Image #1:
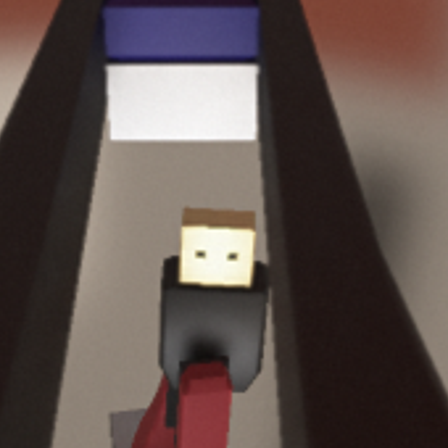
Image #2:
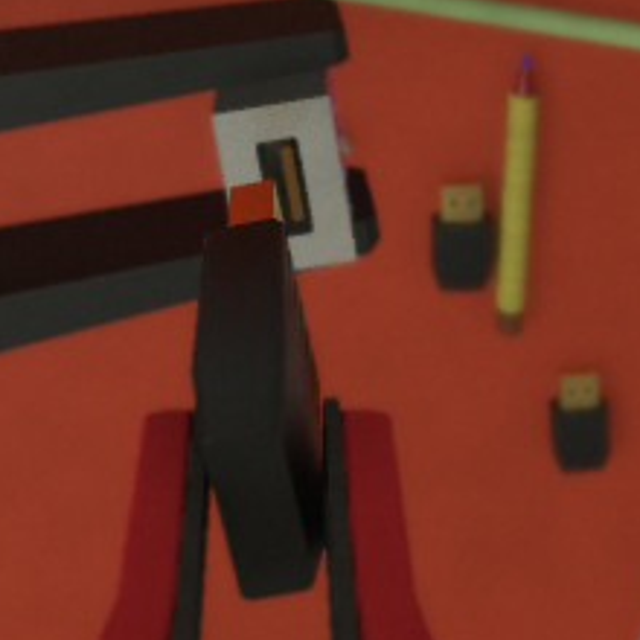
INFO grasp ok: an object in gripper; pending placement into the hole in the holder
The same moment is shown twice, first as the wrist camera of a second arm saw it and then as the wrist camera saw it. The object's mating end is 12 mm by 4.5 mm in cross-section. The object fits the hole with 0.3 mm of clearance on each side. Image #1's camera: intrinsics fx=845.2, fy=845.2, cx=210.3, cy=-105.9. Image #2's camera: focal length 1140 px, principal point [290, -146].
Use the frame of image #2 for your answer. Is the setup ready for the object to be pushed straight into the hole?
Not yet. Tilt the object's tail end 3° closer to the camera, pivoting on its tip. Shift the object 2.3 mm right and 5.2 mm farther from the camera. Then guide it straight in.
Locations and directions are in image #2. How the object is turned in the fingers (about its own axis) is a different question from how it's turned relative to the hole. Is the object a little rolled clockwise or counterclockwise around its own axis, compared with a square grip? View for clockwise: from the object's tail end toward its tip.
counterclockwise
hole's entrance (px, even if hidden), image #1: [184, 111]
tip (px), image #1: [218, 217]
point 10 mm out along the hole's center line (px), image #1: [185, 163]
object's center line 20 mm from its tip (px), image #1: [213, 309]
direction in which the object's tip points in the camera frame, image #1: [0.05, -0.93, -0.37]
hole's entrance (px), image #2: [285, 188]
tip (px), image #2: [263, 234]
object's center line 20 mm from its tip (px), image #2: [262, 365]
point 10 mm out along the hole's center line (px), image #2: [285, 231]
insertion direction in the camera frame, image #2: [-0.01, -0.19, 0.98]
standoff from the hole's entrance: 19.8 mm
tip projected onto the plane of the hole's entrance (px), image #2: [266, 148]
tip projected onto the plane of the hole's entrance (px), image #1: [219, 116]
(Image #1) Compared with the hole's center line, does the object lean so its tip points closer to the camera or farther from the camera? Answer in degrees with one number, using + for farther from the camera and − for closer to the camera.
0
